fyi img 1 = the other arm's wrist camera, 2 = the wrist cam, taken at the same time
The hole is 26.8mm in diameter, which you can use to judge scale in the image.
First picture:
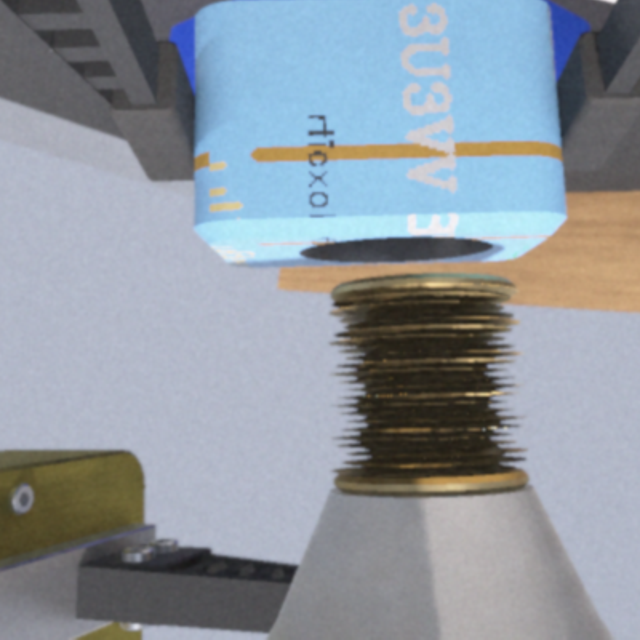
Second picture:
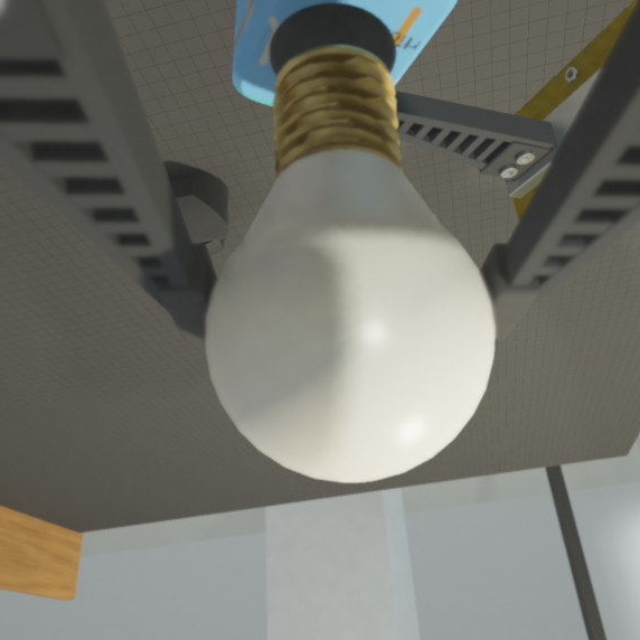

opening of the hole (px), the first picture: (395, 250)
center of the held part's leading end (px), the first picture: (422, 285)
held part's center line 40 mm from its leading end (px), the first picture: (436, 606)
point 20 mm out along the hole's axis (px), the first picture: (401, 399)
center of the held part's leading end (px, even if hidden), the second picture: (333, 88)
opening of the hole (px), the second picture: (332, 57)
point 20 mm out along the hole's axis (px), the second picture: (334, 133)
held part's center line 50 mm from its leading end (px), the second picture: (347, 302)
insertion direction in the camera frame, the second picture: [-0.02, -0.92, 0.39]
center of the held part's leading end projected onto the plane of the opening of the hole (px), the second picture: (333, 70)
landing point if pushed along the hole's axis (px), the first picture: (420, 248)
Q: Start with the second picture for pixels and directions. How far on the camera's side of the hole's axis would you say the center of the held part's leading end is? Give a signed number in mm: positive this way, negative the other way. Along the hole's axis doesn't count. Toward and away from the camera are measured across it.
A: -3.6
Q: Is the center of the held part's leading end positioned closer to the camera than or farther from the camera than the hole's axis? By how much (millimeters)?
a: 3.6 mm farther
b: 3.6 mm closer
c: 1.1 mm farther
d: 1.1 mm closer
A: a
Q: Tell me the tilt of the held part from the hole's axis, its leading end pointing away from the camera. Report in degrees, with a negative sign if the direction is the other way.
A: -1
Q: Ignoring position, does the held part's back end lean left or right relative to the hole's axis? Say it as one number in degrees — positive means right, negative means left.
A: +2
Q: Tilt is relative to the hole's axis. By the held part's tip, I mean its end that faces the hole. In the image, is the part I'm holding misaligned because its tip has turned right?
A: No
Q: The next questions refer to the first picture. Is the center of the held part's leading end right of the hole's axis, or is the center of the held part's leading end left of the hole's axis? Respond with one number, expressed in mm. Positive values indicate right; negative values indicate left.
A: +3.4
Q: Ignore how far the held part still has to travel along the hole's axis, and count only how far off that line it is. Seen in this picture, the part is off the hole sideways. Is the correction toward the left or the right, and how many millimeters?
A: Toward the left, 3.4 mm
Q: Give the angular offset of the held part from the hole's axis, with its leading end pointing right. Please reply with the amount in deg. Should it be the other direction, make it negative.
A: 0
